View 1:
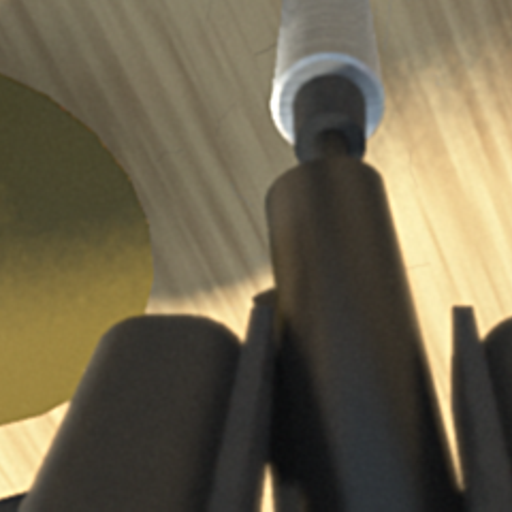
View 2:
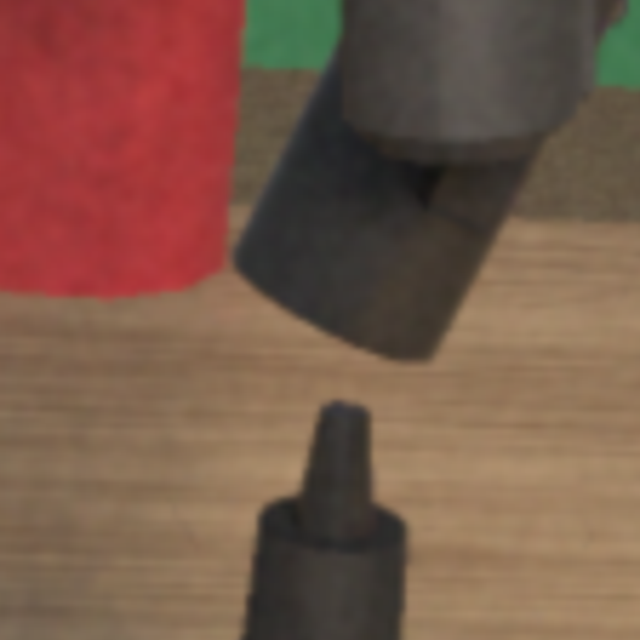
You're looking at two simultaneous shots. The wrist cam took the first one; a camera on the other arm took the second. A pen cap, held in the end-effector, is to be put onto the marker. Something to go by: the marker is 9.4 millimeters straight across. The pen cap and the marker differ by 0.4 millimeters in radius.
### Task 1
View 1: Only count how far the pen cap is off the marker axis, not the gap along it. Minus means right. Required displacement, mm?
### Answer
-0.7 mm

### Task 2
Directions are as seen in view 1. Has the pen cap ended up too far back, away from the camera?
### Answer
No

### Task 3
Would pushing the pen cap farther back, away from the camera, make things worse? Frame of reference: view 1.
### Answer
No

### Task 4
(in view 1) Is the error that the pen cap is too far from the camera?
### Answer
No

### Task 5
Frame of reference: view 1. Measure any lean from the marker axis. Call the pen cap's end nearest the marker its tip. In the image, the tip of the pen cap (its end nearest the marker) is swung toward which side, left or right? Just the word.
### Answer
left

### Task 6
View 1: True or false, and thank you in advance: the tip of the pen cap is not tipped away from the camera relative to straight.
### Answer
True
